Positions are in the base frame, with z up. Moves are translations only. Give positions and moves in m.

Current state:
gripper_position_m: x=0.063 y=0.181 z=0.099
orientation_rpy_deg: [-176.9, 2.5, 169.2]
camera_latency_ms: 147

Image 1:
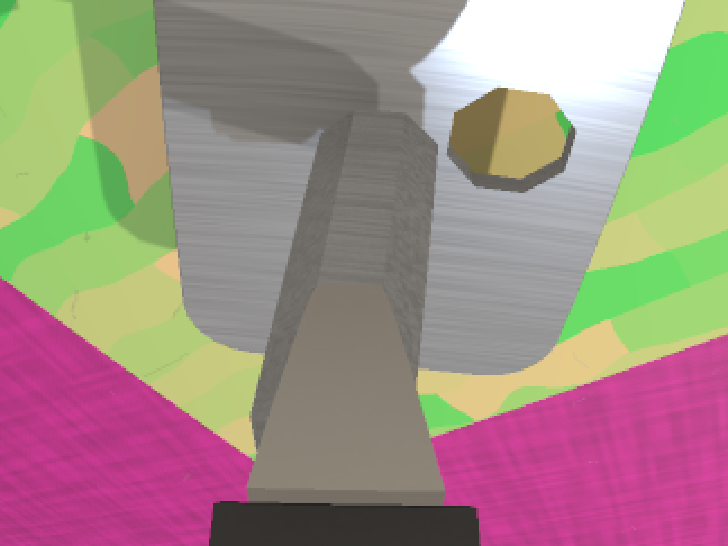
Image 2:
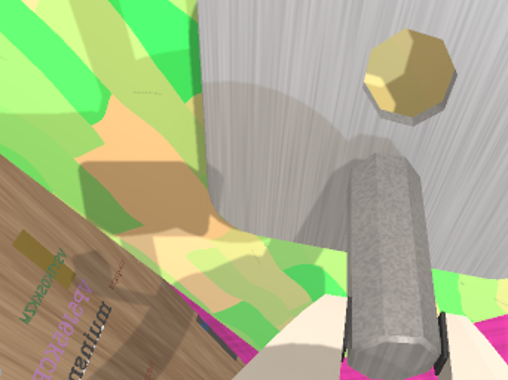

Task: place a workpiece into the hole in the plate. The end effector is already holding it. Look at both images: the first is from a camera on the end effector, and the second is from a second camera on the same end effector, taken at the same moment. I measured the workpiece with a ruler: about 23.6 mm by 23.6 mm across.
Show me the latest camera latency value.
147 ms
